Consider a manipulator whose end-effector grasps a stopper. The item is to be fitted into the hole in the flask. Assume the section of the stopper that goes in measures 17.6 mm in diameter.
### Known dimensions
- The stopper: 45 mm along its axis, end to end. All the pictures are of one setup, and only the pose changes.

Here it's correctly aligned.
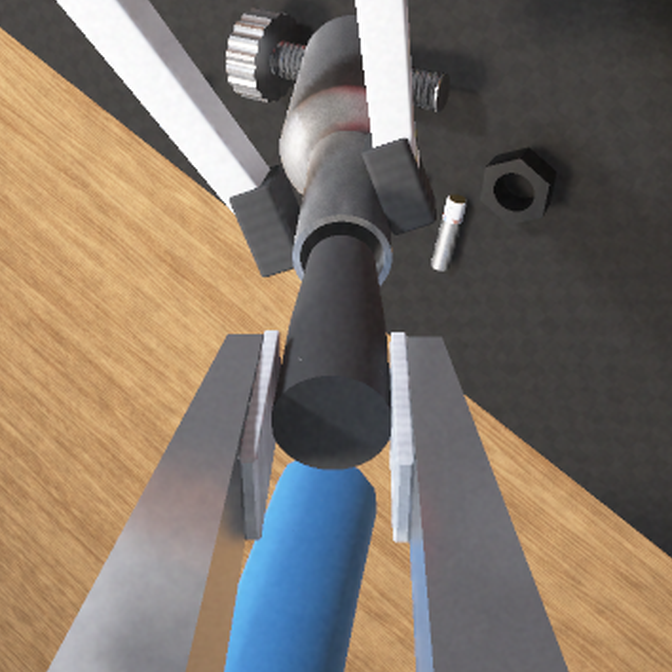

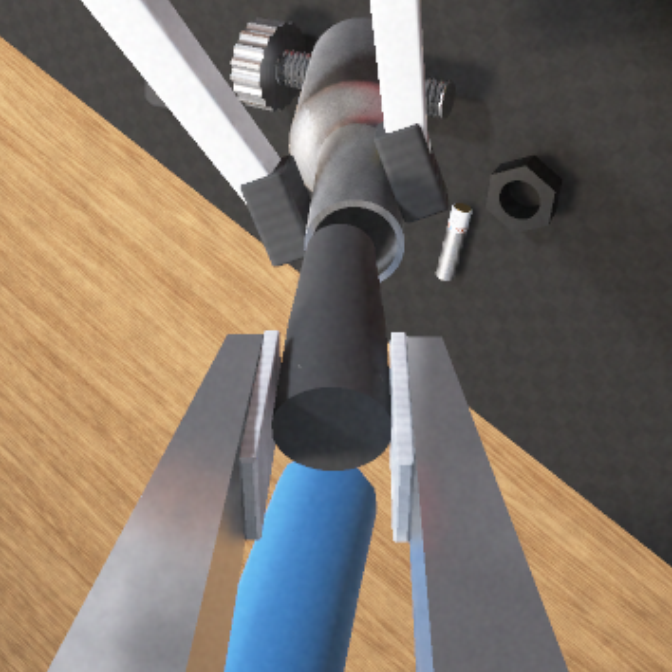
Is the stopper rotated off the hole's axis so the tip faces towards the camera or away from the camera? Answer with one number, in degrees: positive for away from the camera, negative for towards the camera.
-8
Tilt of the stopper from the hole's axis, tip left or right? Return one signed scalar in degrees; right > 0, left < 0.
-1
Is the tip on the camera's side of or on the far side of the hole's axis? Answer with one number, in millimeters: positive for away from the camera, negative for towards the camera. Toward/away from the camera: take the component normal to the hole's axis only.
0.3
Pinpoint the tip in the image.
(340, 252)

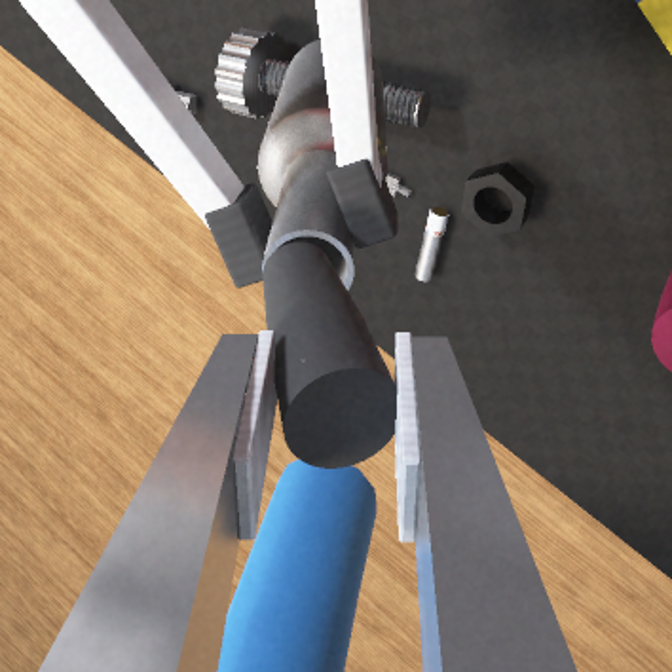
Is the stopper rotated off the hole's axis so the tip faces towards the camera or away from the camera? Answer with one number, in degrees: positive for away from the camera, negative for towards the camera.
4
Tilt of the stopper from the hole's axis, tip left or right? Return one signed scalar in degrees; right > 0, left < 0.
-14
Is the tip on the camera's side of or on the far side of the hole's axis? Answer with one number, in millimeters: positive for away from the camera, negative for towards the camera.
-7.7
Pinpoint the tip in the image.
(296, 272)

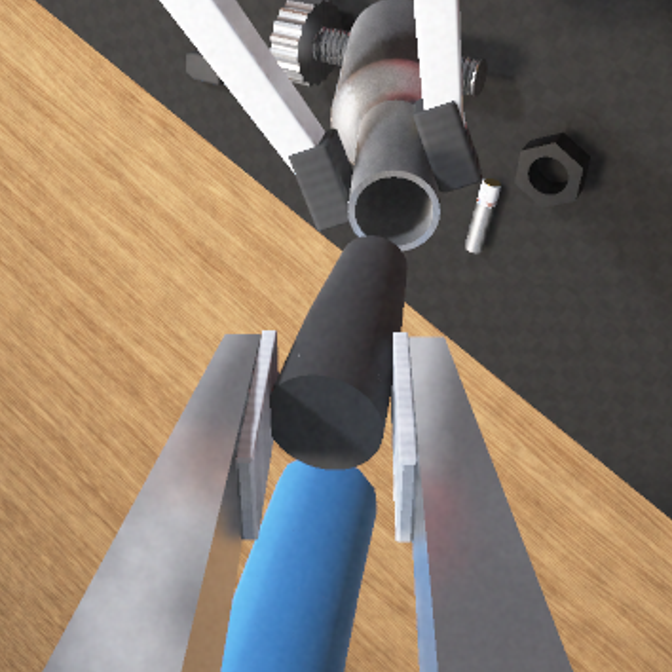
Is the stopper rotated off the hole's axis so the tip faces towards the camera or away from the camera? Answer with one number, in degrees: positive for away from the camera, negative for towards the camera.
-1
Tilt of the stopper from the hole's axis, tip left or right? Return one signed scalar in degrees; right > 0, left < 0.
8
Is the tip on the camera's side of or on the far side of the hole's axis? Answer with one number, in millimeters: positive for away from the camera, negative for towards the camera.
3.0
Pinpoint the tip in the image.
(373, 265)

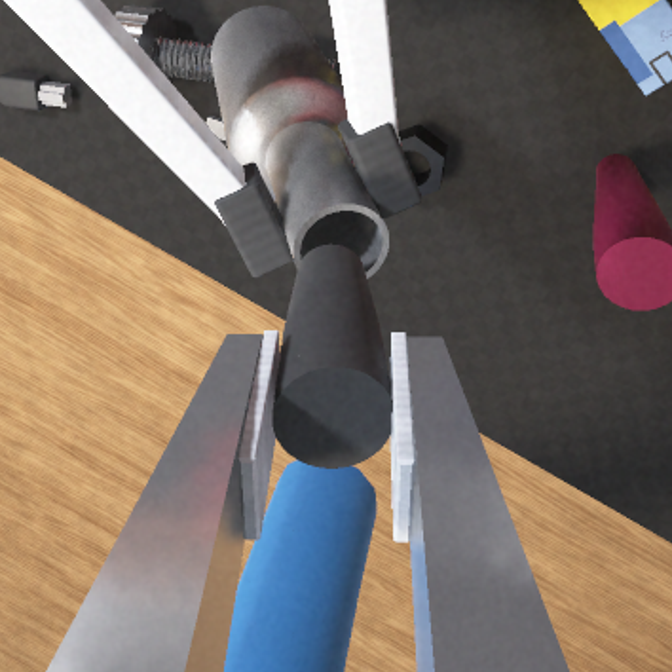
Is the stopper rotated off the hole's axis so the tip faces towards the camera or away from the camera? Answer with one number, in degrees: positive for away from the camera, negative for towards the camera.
8
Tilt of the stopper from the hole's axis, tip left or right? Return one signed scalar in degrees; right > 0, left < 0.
9
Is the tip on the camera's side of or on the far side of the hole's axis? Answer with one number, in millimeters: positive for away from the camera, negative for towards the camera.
2.8
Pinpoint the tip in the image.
(331, 274)

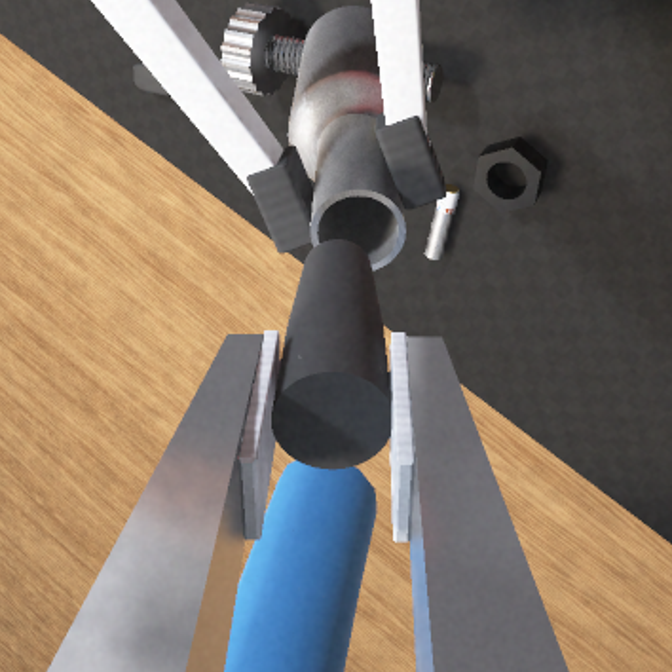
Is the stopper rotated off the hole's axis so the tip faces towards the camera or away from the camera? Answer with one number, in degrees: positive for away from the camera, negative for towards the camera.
2
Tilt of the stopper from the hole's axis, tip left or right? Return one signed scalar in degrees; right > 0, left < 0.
0
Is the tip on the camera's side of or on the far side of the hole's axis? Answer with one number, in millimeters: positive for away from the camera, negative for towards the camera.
3.1
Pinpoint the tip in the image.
(337, 269)

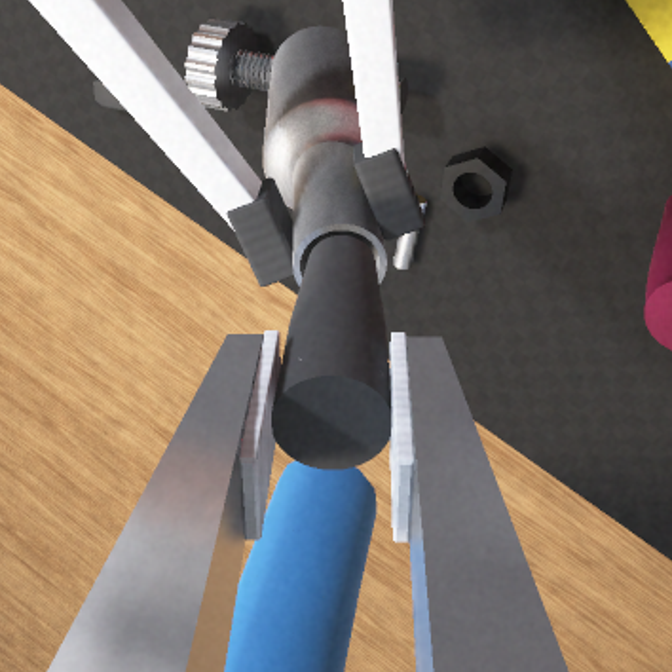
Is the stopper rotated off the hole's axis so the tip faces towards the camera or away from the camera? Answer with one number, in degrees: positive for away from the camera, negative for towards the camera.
0
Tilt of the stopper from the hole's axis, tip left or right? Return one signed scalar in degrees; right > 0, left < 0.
5
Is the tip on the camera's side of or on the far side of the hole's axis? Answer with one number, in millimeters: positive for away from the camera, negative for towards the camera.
-5.9
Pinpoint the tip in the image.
(341, 264)

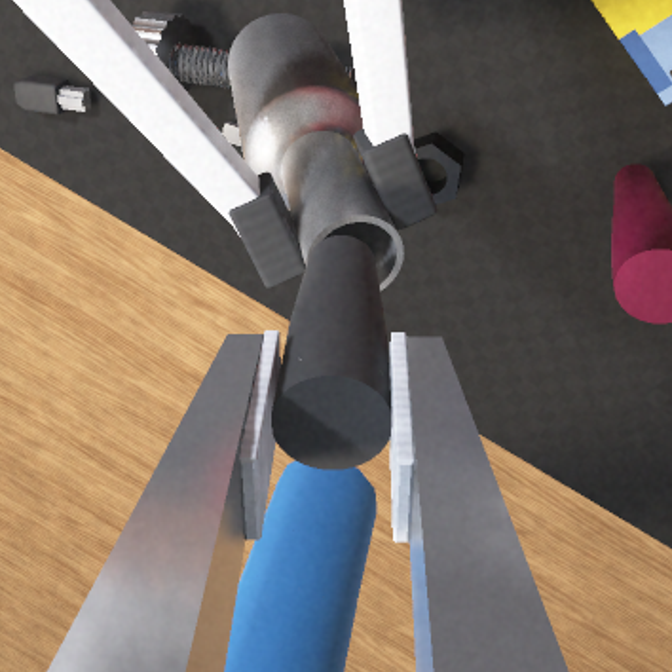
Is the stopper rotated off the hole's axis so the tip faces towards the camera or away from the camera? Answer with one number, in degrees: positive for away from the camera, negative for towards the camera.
4
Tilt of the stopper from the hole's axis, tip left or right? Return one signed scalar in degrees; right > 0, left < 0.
12
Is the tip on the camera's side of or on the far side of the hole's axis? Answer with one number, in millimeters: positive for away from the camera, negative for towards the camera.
-1.1
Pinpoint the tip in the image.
(341, 264)
